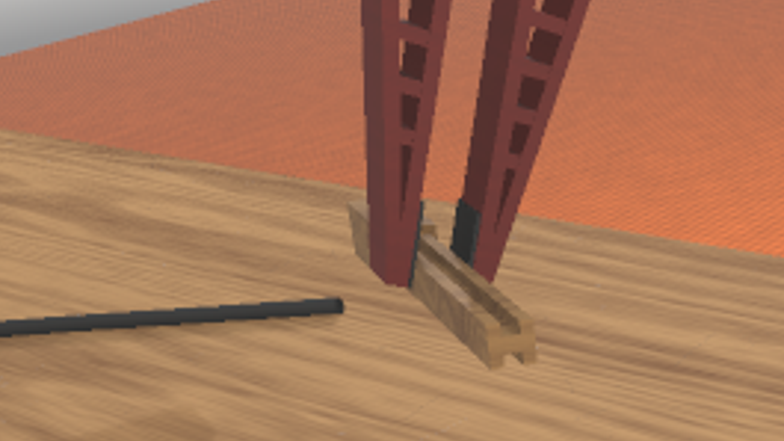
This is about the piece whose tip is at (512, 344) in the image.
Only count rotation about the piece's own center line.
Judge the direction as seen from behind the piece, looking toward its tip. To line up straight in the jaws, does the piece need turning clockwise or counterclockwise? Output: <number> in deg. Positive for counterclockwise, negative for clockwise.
16
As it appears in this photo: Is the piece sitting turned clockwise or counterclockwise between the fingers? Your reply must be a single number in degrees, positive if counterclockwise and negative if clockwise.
16
